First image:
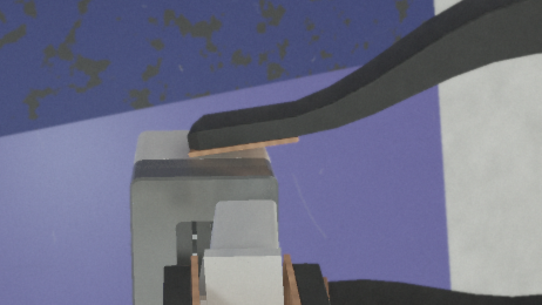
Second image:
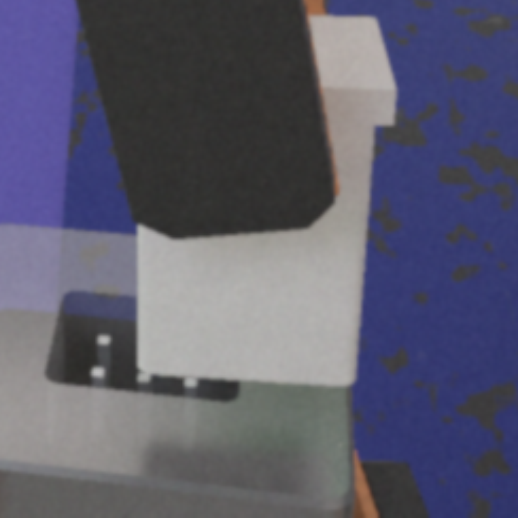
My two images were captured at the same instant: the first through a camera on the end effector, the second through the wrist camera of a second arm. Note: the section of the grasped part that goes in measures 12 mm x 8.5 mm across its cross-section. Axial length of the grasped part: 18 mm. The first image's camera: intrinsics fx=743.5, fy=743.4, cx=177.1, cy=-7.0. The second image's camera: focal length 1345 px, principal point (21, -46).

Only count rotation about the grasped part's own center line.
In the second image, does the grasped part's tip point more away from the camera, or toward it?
Away
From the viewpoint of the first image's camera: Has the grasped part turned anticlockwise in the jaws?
Yes
